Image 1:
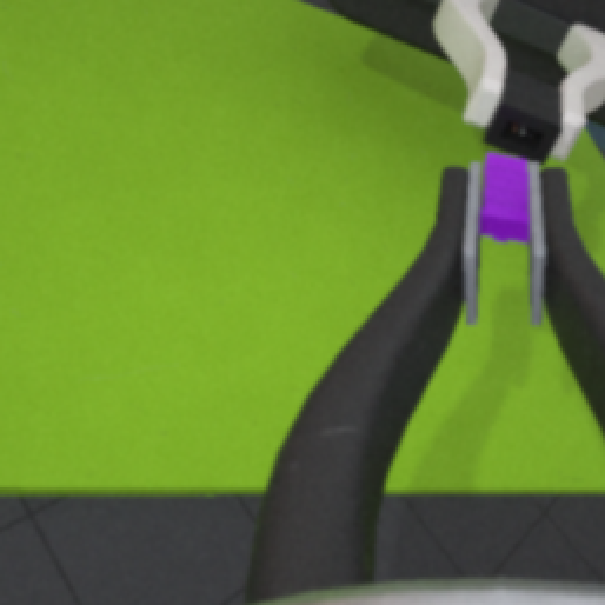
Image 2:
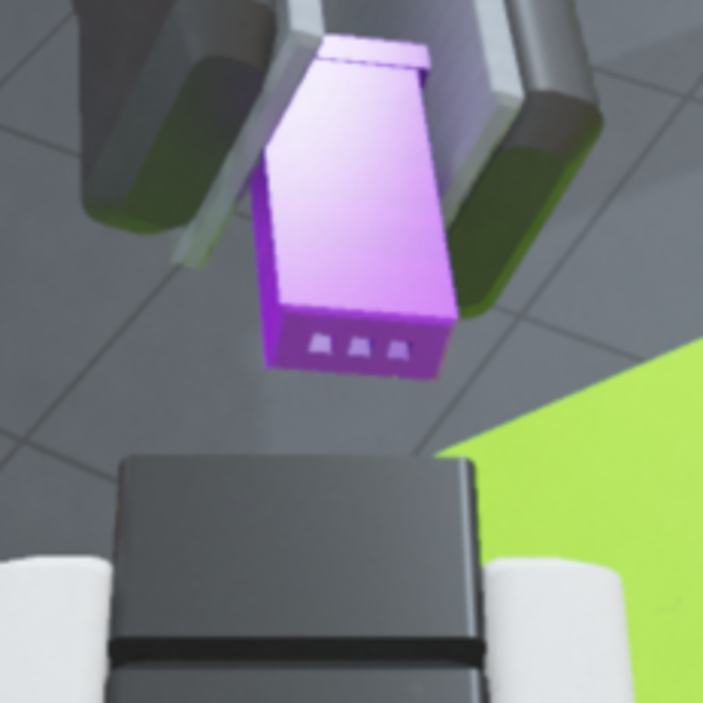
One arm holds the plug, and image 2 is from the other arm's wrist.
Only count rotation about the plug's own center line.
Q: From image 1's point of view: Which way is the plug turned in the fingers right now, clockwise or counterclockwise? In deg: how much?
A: clockwise, 13°

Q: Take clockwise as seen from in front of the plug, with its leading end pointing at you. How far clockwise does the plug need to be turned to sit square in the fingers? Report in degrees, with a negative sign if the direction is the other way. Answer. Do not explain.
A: 13

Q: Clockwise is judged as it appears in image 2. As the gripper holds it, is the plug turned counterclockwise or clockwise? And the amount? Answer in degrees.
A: counterclockwise, 13°

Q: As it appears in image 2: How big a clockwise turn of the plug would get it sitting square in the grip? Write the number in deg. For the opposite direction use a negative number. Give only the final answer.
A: 13
